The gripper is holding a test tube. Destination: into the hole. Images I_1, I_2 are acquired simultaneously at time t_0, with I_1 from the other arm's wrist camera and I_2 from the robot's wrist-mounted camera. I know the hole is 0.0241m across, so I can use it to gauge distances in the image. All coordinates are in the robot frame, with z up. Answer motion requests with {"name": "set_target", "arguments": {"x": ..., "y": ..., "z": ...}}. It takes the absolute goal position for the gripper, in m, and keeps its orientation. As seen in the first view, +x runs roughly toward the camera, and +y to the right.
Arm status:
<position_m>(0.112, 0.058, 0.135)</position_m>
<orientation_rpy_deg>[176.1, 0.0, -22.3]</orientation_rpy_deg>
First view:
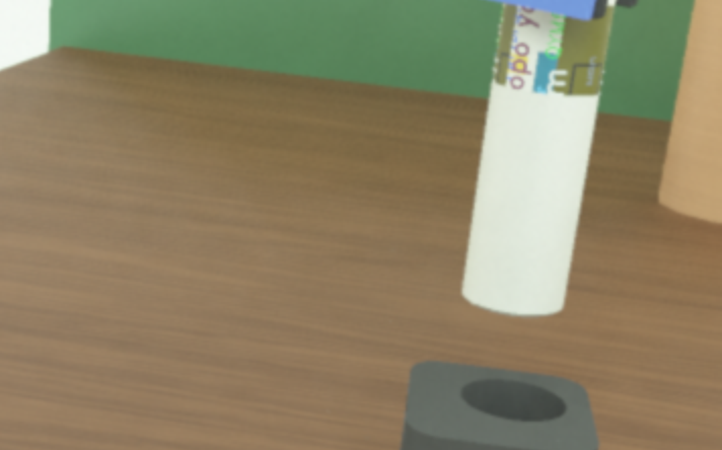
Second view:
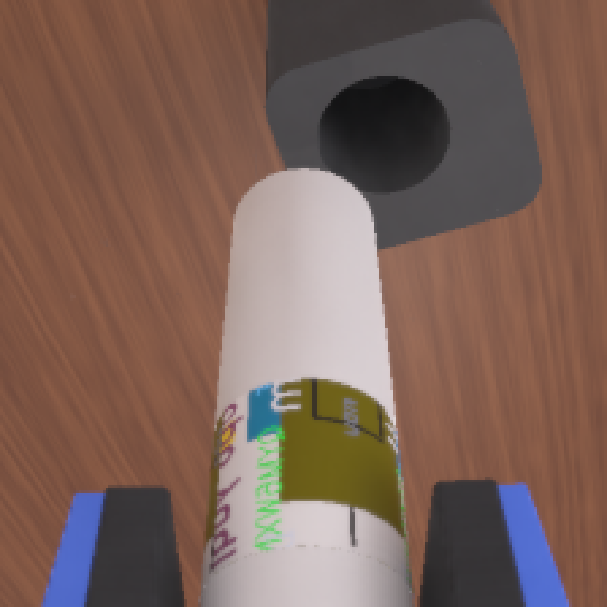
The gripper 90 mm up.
{"name": "set_target", "arguments": {"x": 0.112, "y": 0.058, "z": 0.225}}
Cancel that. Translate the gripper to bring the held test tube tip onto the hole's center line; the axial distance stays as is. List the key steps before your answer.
Now at (0.112, 0.058, 0.135)
Move by (0.017, 0.001, 0.000)
x: 0.112 + 0.017 = 0.129
y: 0.058 + 0.001 = 0.059
z: 0.135 + 0.000 = 0.135
Answer: {"name": "set_target", "arguments": {"x": 0.129, "y": 0.059, "z": 0.135}}
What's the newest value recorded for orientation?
[176.1, 0.0, -22.3]
